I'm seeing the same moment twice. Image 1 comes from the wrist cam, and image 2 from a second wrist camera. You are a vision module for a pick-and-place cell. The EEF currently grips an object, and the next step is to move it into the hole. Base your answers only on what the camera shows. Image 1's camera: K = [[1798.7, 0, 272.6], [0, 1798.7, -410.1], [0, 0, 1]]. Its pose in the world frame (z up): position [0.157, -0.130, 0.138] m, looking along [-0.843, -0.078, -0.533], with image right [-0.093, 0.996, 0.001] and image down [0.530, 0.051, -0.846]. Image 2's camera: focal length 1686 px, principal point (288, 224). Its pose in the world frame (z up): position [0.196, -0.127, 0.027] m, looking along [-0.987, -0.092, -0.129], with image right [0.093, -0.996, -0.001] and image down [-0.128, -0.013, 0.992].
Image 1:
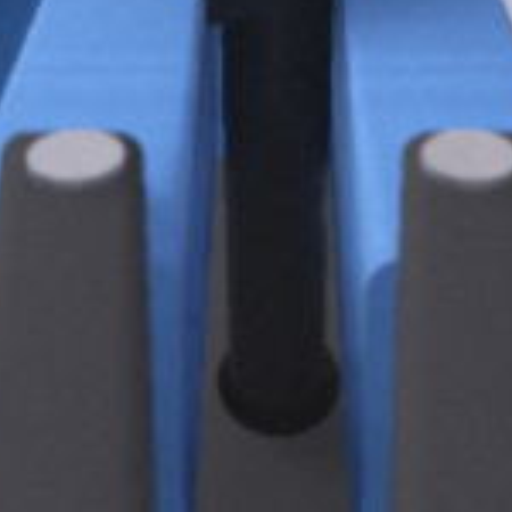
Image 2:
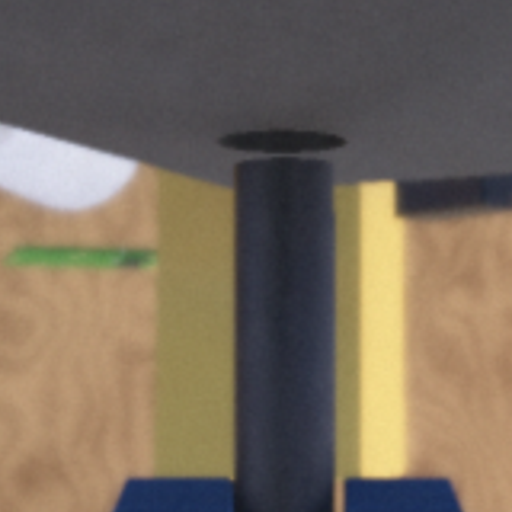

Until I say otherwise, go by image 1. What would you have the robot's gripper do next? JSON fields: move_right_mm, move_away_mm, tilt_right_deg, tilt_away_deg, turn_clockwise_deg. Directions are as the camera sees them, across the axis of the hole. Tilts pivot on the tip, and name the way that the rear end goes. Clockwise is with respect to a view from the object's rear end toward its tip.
{"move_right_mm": 0.2, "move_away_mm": -0.1, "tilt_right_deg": 0, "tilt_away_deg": 0, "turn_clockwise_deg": 0}
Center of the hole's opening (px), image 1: (279, 379)
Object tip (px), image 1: (276, 364)
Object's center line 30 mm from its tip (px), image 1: (276, 110)
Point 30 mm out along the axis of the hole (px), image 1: (280, 129)
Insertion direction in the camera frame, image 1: [0.00, 0.85, 0.53]
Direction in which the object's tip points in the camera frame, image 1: [0.00, 0.85, 0.53]
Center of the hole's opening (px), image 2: (281, 142)
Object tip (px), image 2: (284, 165)
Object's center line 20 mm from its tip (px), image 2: (284, 422)
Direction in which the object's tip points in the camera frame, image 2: [0.00, -0.99, 0.13]
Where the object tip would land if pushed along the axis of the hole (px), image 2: (284, 142)
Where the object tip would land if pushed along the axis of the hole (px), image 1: (276, 377)
